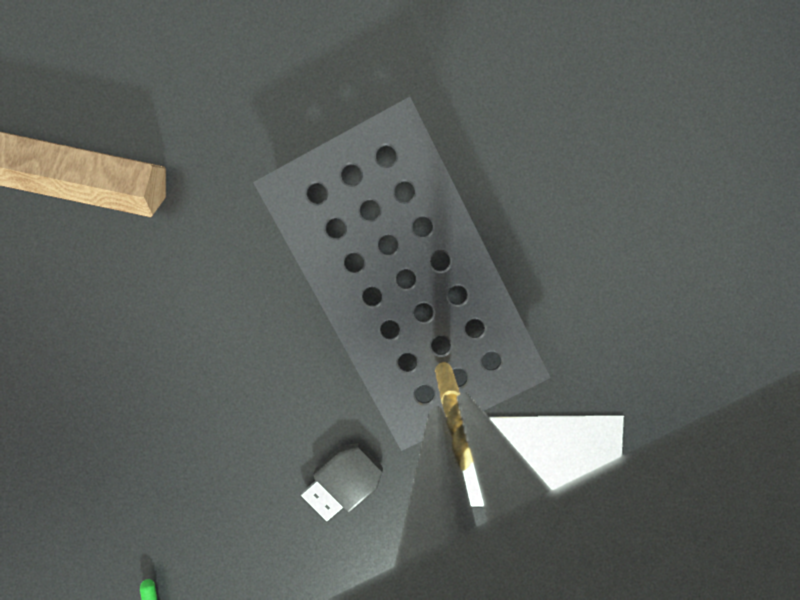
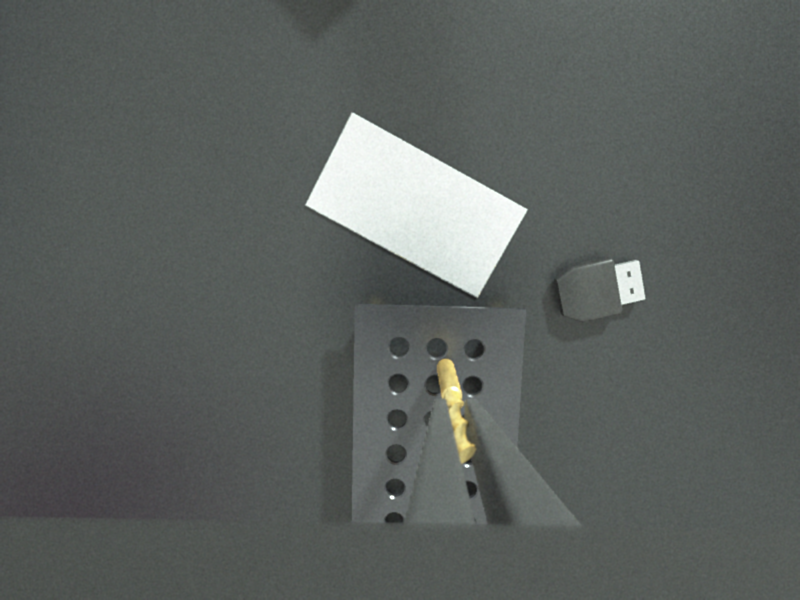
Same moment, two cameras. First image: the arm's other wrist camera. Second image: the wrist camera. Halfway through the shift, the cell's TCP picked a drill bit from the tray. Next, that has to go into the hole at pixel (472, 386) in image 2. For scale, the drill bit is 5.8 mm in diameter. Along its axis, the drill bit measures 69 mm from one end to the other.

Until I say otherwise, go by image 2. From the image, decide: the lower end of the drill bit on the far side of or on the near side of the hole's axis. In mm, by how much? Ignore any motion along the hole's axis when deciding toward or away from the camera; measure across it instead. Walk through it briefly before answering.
Image 2: leading end at (445, 366), hole at (472, 386)
Image 1: leading end at (443, 370), hole at (407, 362)
Let g be the gap along the axis, d the offset away from image 2's camera, and s the offset to the right in image 2
s ≈ -6.9 mm
In image 2 it looks -9.2 mm out along the axis: 0.34 g + 0.94 d + 0.05 s = -9.2
In image 1 it looks 2.7 mm out along the axis: 0.27 g - 0.67 d + 0.69 s = 2.7
Solving: g = 2.2 mm, d = -10.2 mm
Answer: 10.2 mm to the near side

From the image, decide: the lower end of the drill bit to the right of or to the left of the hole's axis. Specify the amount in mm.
6.9 mm left
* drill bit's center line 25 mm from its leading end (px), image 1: (449, 394)
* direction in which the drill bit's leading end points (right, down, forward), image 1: [0.00, -0.16, 0.99]
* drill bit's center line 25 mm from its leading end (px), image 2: (450, 390)
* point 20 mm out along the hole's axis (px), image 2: (480, 407)
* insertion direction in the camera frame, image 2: [0.01, -0.16, 0.99]
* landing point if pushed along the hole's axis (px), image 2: (444, 364)
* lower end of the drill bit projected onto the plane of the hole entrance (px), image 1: (443, 368)
